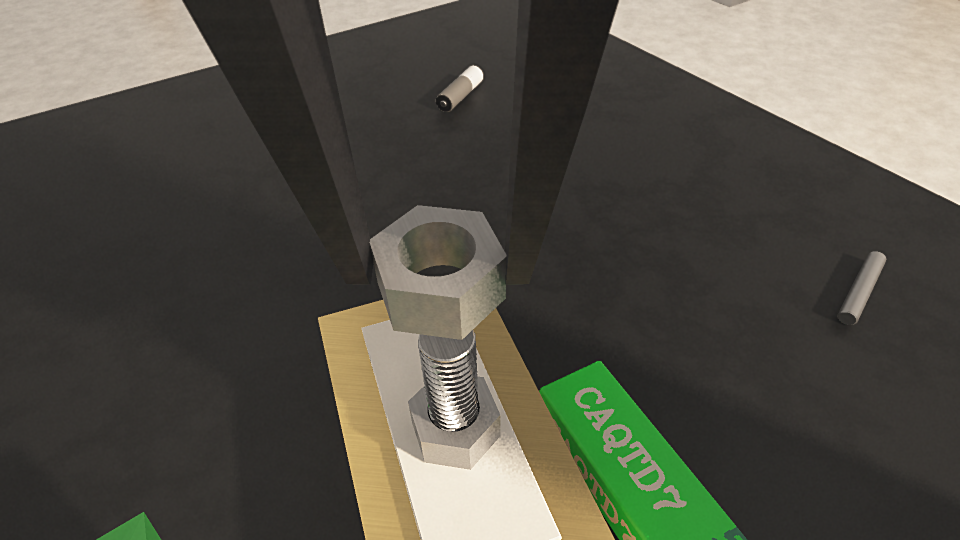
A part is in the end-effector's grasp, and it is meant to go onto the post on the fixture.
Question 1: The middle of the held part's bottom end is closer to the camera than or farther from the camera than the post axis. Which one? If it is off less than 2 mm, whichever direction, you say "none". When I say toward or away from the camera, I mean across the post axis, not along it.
closer
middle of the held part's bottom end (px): x=440, y=291
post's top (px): x=446, y=337
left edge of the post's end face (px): x=419, y=340
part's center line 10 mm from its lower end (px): x=437, y=260
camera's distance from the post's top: 15.7 cm
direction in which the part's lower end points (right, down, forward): [0.02, 0.69, 0.72]
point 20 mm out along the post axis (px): x=441, y=286
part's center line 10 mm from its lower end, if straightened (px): x=437, y=259
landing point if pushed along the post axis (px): x=448, y=363
